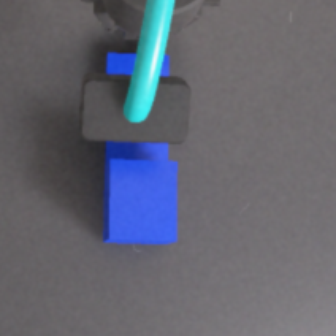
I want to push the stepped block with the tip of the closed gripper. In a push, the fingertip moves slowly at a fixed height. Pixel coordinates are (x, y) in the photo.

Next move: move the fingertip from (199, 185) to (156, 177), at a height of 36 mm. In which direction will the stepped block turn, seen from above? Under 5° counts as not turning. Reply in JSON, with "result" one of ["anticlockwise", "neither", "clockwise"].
{"result": "neither"}

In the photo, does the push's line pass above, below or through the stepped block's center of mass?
Through it

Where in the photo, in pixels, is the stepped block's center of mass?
(138, 176)

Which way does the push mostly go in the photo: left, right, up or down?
left
